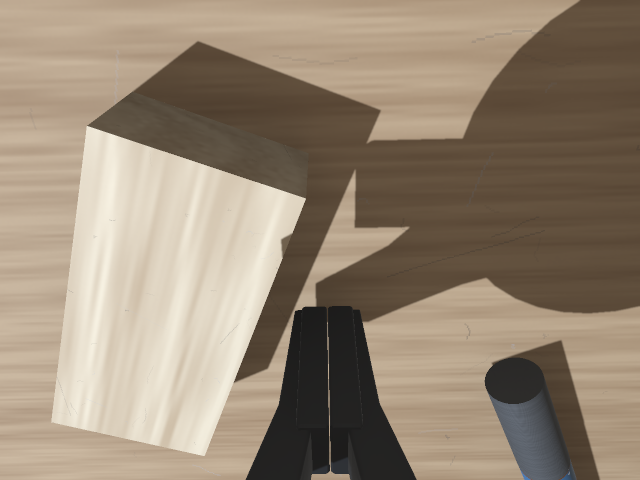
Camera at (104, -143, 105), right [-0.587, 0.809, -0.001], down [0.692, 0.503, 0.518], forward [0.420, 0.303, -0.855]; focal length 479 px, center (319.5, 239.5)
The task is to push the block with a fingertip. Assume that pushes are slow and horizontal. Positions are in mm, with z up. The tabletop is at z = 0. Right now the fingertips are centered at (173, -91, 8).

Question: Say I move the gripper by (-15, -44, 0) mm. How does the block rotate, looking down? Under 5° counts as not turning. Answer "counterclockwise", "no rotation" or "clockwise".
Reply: counterclockwise
